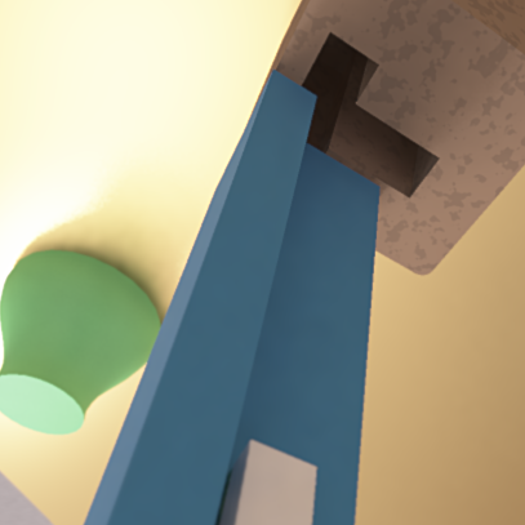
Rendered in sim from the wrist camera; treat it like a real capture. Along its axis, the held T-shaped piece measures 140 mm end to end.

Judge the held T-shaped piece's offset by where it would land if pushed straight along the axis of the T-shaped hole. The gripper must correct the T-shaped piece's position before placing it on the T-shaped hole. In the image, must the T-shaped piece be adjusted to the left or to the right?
To the right
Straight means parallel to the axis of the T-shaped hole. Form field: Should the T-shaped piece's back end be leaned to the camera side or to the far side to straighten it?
The back end should be leaned 9° to the far side.
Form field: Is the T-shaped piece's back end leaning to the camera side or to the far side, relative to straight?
The back end leans 9° to the camera side.
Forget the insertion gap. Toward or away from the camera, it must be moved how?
Toward the camera
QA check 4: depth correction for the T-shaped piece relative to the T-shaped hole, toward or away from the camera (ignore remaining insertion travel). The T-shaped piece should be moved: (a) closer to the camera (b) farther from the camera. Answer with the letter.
a
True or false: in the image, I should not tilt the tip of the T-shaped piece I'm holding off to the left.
True
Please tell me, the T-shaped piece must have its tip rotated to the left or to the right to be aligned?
To the right.
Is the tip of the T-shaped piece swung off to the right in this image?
No.
